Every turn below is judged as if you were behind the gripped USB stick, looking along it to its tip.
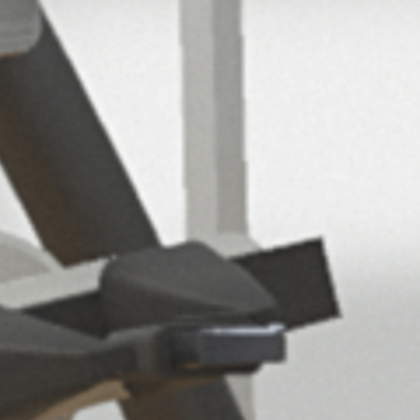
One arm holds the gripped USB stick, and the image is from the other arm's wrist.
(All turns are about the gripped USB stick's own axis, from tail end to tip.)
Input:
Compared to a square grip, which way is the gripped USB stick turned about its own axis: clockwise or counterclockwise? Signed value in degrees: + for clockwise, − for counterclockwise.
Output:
-12.2
